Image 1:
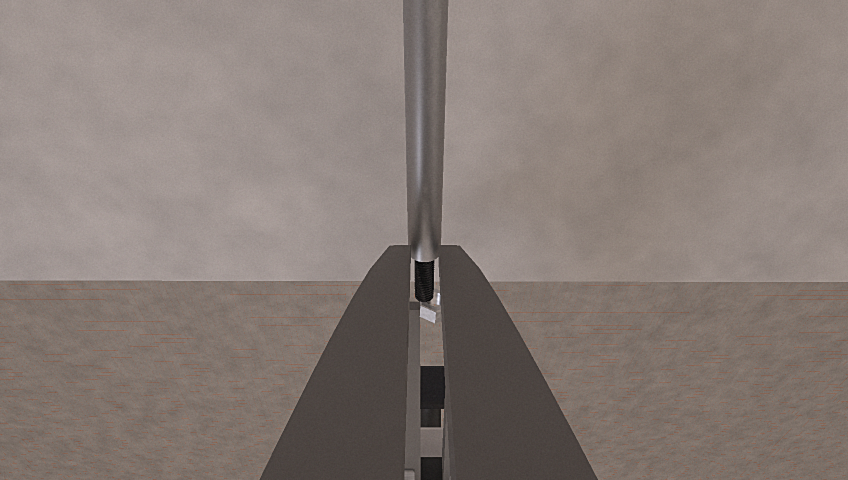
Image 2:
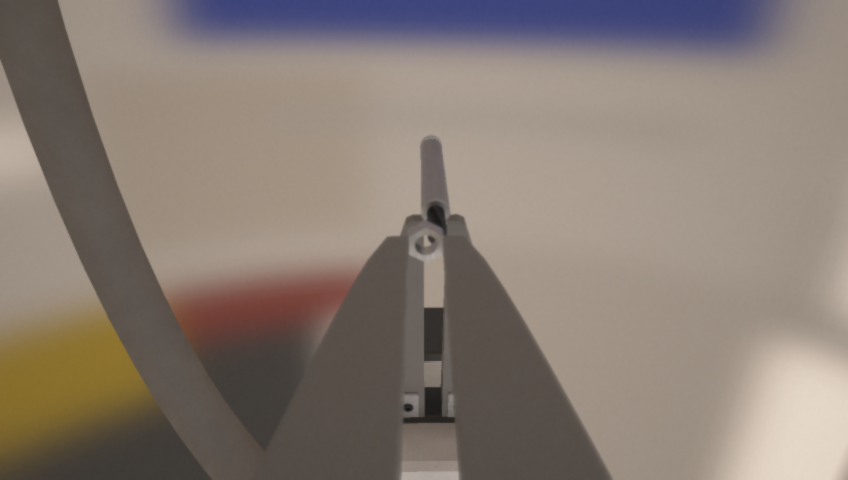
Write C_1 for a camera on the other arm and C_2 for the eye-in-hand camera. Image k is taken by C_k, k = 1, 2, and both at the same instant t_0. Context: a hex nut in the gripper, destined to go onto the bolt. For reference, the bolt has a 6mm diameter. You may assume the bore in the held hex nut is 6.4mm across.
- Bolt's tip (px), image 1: (424, 296)
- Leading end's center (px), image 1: (435, 299)
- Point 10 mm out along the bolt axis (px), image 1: (424, 318)
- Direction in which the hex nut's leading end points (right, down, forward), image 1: [0.05, -0.80, -0.60]
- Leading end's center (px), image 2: (425, 236)
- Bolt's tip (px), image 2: (437, 236)
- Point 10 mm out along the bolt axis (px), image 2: (438, 252)
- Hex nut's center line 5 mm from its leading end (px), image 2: (426, 245)
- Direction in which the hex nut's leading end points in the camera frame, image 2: [-0.05, -0.47, 0.88]
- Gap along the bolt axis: 3.0 mm
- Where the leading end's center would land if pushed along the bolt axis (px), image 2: (425, 232)
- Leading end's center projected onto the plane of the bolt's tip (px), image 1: (435, 292)

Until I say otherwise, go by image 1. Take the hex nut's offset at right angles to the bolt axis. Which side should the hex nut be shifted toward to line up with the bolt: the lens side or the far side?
the lens side

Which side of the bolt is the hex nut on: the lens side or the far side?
the far side
